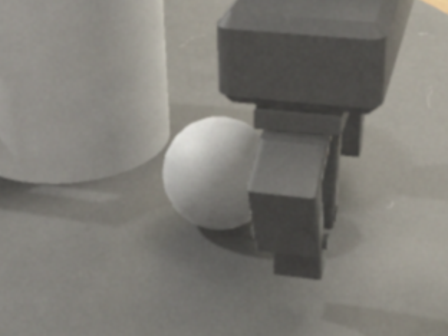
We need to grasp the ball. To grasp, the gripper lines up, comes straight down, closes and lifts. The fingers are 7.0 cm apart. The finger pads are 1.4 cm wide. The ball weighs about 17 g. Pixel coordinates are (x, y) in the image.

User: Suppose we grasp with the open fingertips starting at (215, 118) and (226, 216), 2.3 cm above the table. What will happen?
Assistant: It's held firmly, and lifts cleanly.
